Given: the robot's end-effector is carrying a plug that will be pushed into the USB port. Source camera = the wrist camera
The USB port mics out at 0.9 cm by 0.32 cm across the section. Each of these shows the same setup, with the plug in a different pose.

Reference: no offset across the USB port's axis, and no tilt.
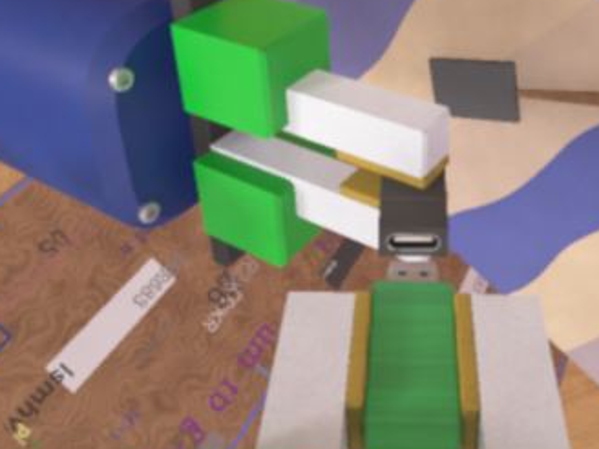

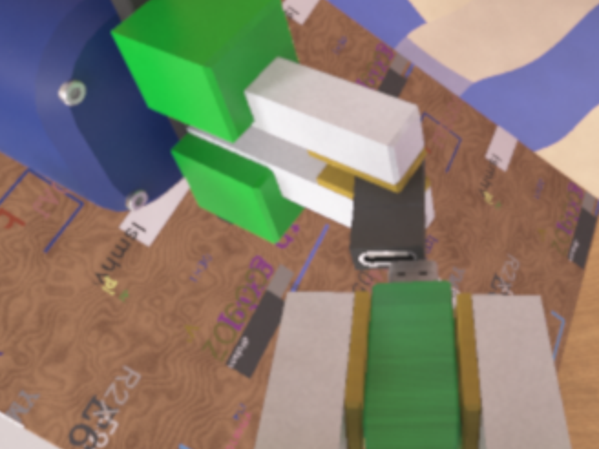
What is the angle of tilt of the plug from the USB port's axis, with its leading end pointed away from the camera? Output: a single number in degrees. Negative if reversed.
16
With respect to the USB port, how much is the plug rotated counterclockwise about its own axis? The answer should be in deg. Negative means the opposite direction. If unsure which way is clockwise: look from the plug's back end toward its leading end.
-2
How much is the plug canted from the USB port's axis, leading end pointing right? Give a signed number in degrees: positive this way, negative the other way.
0
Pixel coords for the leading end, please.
x=413, y=265
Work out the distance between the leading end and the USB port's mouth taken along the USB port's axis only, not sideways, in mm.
0.5 mm

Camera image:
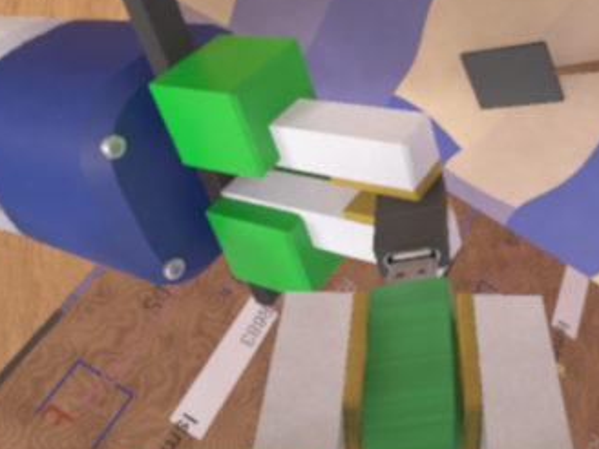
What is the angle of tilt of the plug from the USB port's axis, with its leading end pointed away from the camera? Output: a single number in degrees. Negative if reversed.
0
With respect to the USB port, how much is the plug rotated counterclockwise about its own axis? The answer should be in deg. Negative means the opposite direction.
0
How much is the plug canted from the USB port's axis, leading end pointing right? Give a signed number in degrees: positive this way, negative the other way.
0
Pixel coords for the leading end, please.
x=412, y=264
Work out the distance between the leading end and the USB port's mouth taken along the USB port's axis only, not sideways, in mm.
1.4 mm

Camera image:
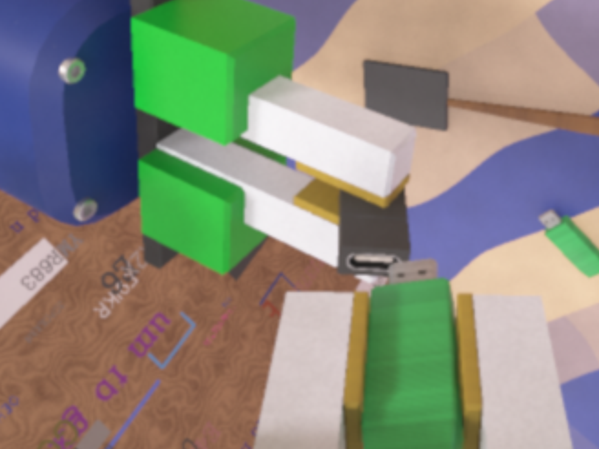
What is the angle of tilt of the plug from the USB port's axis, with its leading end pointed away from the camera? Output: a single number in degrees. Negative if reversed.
1
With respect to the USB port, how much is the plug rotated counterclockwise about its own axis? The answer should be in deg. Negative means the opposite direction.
19
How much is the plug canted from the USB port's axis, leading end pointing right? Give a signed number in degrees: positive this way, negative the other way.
4
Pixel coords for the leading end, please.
x=413, y=265
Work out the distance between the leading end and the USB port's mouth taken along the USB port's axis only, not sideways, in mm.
3.7 mm
